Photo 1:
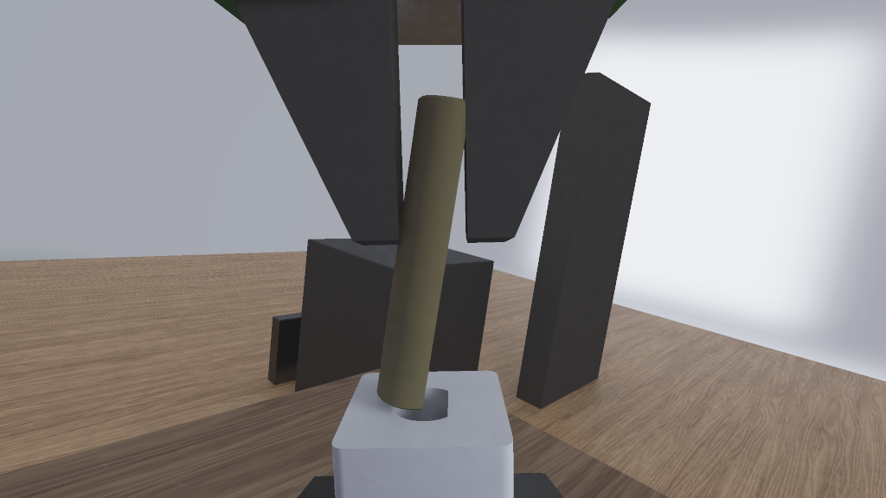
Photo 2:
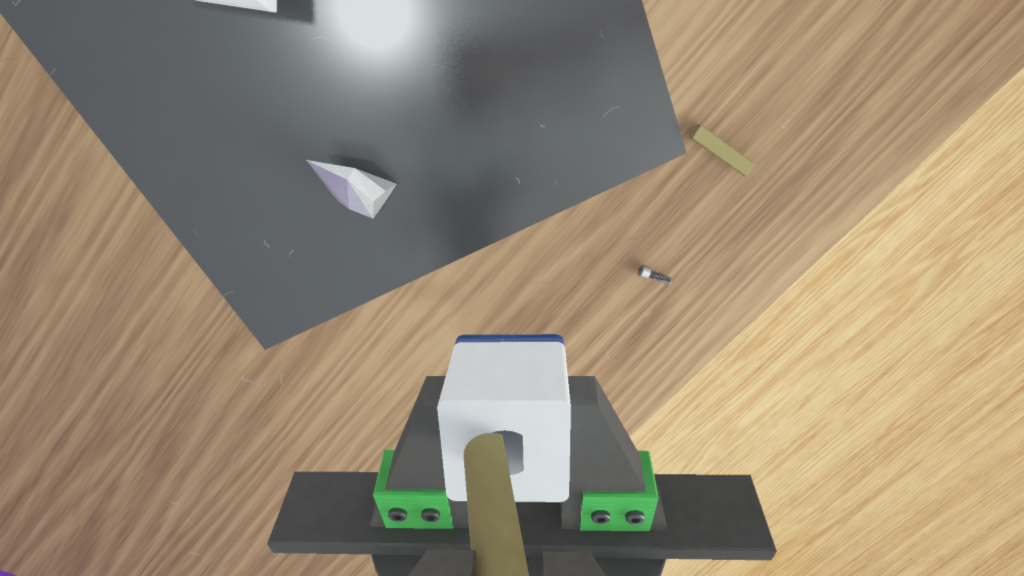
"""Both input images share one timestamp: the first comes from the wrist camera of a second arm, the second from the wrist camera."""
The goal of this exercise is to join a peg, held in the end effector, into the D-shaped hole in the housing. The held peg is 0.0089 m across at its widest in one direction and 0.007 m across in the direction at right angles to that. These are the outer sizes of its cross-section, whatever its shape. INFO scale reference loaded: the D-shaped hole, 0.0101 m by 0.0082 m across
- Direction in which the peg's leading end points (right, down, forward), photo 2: [-0.14, -0.40, 0.91]
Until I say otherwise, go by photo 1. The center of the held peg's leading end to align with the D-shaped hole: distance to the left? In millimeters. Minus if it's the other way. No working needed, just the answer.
-2.8
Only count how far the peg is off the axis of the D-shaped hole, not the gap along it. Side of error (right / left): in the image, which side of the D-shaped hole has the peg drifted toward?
Left
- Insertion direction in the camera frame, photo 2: [0.04, -0.41, 0.91]
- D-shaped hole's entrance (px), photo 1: [426, 403]
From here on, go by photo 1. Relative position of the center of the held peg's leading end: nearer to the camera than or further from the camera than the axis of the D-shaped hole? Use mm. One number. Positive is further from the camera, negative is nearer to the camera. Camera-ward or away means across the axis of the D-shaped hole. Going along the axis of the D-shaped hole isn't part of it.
1.2
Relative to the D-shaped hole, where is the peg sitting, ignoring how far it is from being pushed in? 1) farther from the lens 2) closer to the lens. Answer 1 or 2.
1
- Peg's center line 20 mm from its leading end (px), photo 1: [426, 263]
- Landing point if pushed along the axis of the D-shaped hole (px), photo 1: [406, 400]
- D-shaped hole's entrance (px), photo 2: [505, 453]
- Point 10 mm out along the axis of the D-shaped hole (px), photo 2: [502, 496]
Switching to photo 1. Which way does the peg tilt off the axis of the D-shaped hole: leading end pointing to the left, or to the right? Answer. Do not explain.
Left
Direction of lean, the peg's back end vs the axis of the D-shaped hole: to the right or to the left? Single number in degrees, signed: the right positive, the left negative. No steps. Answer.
10
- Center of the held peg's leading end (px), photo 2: [488, 452]
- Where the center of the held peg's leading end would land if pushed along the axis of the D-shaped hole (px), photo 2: [489, 449]
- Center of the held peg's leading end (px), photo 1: [406, 395]
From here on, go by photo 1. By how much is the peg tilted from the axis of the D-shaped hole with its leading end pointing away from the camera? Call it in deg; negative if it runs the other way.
1
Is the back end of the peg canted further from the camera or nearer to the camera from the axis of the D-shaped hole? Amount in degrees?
1 degree nearer
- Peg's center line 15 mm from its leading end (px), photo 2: [498, 520]
